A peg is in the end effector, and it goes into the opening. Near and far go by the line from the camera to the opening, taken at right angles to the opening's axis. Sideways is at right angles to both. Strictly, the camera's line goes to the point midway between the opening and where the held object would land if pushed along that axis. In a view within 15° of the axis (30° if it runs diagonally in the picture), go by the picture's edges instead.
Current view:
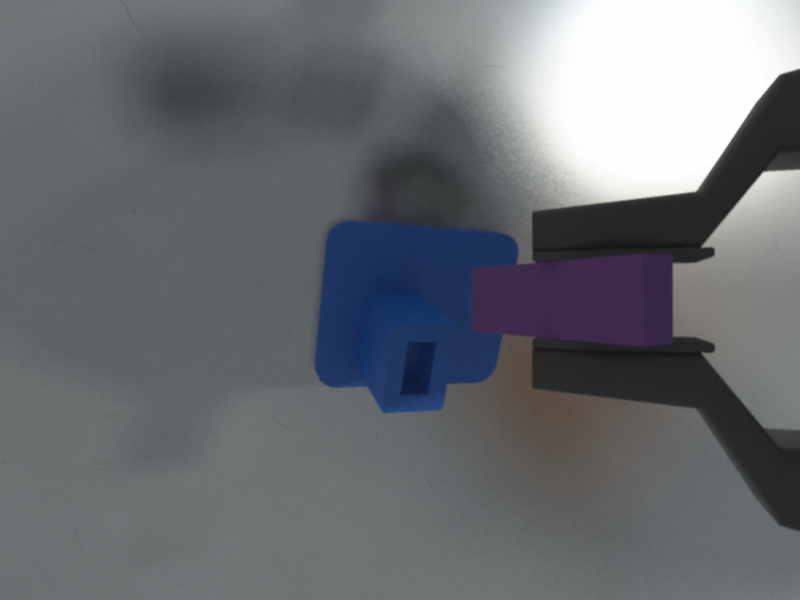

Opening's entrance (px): (419, 369)
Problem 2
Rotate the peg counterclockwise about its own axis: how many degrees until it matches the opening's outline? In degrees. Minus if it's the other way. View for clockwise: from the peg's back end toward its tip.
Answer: 0
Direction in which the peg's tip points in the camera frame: [-0.48, 0.00, 0.88]
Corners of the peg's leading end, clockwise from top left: (471, 268), (497, 269), (497, 330), (471, 331)
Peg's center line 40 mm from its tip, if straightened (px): (603, 381)
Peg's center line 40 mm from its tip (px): (641, 299)
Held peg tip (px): (484, 299)
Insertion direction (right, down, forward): [-0.32, -0.32, 0.89]
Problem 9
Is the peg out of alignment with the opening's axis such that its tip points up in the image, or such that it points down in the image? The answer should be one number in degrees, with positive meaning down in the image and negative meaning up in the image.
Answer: 20
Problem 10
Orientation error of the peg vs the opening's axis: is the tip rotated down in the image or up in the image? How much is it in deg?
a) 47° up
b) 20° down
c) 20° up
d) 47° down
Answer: b
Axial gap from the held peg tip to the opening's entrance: 10.5 mm
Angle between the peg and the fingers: 43°
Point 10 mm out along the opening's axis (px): (434, 388)
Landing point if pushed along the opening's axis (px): (464, 285)
